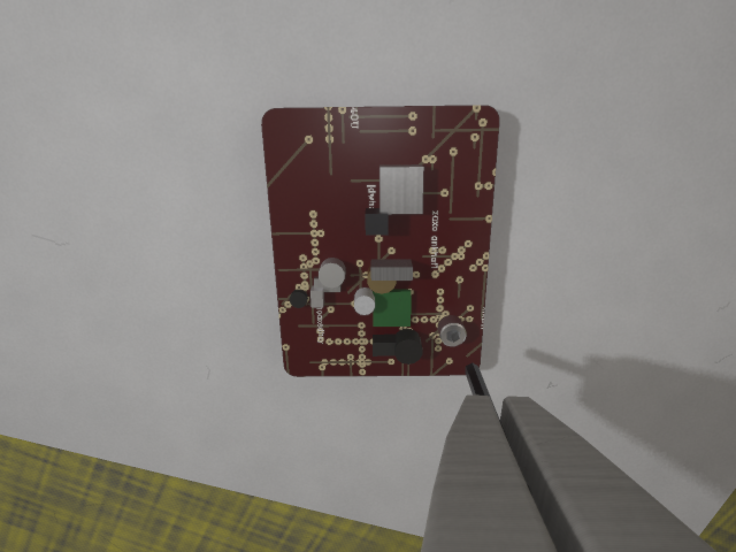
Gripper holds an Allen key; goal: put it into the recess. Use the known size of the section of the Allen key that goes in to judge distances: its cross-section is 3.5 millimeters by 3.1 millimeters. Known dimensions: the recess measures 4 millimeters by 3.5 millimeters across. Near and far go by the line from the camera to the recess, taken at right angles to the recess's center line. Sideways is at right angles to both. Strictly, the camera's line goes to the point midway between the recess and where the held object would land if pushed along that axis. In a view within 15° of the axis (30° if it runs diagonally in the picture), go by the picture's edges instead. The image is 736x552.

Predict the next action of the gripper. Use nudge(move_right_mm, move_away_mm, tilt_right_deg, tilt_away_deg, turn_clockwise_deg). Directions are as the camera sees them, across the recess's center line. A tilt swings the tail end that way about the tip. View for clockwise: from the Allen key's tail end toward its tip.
nudge(-1.4, -4.6, 0, 0, -3)

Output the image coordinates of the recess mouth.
(453, 335)

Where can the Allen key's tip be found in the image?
(471, 368)

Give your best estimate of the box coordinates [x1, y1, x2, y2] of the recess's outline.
[446, 329, 460, 342]

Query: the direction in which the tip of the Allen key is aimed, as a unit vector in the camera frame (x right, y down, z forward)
[0.01, -0.35, 0.94]

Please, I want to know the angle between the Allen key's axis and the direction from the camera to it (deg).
33.5 degrees

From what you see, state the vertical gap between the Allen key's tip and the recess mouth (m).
0.0098 m

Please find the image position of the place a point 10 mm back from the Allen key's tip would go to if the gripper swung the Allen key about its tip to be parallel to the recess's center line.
(480, 393)

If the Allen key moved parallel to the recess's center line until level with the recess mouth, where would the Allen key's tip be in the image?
(463, 348)
